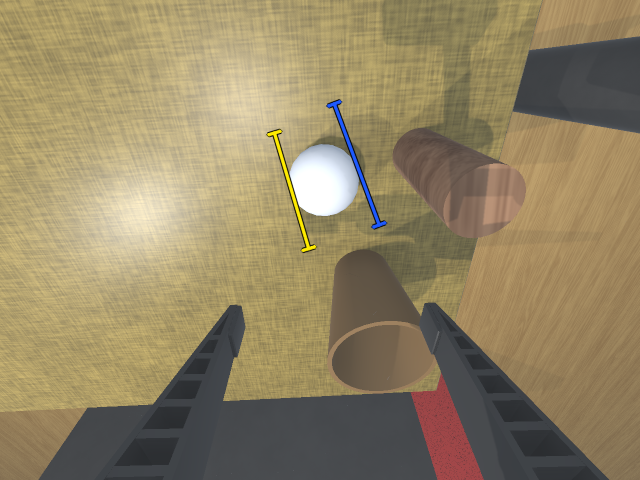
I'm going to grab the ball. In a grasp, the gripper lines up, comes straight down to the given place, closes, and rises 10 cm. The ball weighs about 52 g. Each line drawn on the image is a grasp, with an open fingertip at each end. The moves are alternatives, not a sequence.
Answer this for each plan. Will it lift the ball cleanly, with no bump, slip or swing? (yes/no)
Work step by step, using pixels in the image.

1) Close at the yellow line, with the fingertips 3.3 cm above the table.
Open fingertips: (274, 132) and (308, 248)
Way in: clear.
The fingers overlap it by 1.6 cm from their tips.
They meet a corner or a slope.
That's too steep for friction to hold.
Answer: no

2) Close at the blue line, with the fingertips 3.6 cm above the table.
Open fingertips: (334, 103) and (379, 224)
Way in: clear.
The fingers overlap it by 1.0 cm from their tips.
They meet a corner or a slope.
That's too steep for friction to hold.
Answer: no
